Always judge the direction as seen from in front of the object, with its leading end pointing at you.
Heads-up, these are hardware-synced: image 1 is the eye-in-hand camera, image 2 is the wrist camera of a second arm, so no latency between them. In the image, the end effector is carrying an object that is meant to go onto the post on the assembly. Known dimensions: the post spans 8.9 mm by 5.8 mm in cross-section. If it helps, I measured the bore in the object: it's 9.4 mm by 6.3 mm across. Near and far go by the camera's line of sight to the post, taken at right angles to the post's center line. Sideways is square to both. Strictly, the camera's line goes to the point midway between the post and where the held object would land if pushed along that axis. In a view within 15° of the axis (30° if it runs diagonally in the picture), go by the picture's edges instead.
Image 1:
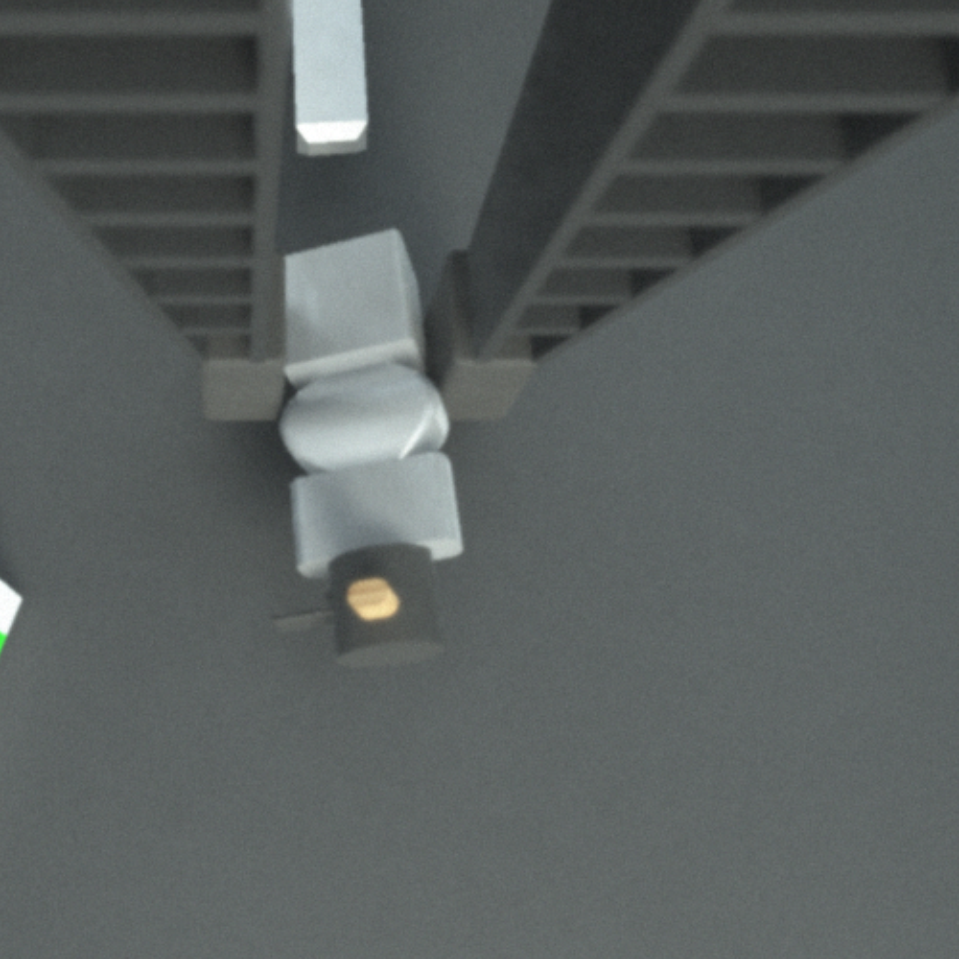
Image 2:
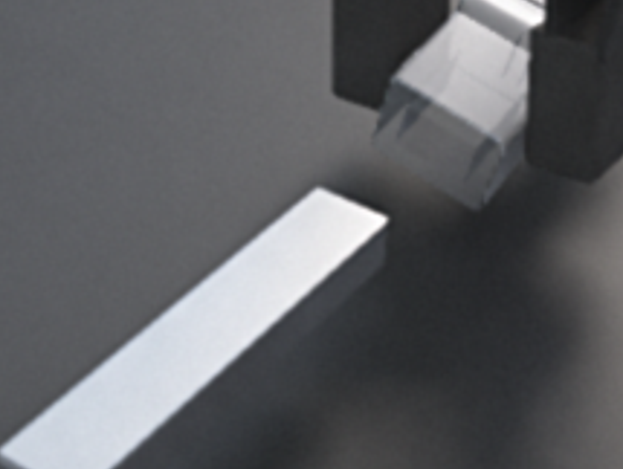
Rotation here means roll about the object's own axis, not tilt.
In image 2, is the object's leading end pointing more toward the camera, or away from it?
toward
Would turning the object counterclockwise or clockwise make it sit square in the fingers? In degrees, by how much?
19° counterclockwise
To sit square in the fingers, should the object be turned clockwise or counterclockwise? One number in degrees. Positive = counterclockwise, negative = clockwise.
19
